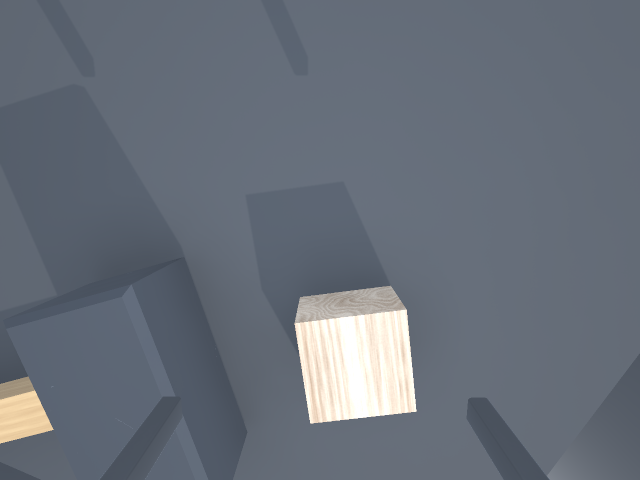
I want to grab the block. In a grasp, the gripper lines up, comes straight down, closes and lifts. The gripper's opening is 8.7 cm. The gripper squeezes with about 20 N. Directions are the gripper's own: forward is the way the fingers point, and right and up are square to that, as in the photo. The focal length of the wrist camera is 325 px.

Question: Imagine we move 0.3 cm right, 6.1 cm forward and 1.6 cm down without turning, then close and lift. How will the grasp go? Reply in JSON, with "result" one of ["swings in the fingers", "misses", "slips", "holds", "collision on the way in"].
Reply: {"result": "holds"}

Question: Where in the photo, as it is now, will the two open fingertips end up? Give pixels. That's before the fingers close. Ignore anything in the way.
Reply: (243, 353) and (417, 353)

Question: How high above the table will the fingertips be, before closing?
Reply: 1.1 cm

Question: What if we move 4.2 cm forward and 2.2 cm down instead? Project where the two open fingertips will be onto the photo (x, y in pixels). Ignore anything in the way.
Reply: (226, 387) and (421, 388)

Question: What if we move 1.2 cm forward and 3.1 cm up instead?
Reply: (191, 297) and (457, 298)

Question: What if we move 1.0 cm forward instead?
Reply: (195, 387) and (454, 388)

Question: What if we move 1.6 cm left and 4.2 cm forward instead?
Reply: (187, 341) and (386, 342)
